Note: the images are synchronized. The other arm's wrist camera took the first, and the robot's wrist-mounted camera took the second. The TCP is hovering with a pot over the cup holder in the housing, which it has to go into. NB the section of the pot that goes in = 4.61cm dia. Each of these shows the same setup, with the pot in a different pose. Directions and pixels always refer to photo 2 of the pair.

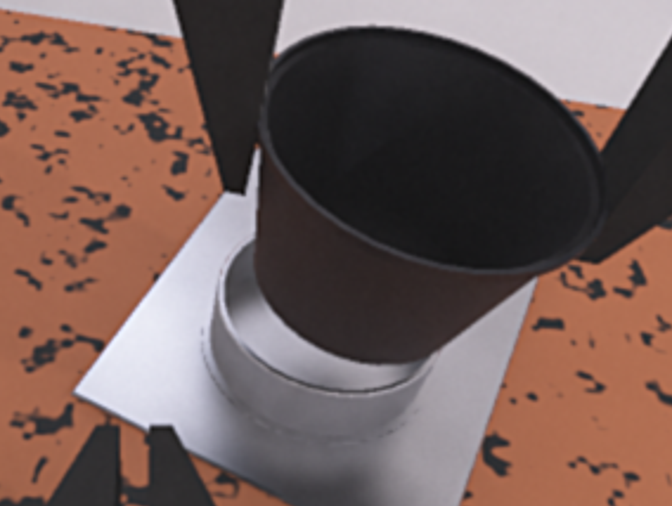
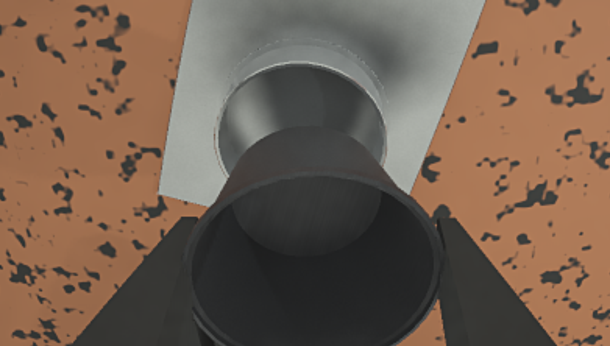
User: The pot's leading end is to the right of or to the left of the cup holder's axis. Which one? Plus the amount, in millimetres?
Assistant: right, 3.3 mm

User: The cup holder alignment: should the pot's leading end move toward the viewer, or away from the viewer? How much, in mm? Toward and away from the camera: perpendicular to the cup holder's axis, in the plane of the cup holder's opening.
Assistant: toward, 7.7 mm

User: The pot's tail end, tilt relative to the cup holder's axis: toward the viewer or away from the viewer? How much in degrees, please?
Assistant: away, 1°
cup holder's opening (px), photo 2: [300, 145]

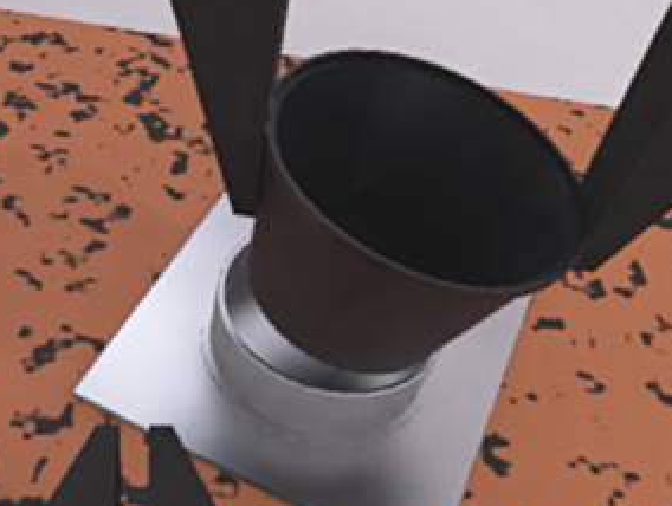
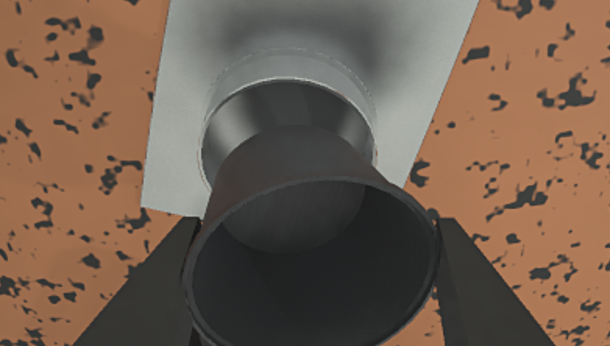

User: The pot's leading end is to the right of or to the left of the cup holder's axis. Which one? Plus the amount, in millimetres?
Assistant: right, 1.6 mm

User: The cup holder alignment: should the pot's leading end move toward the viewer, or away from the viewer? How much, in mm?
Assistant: toward, 5.1 mm
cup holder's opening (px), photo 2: [286, 160]
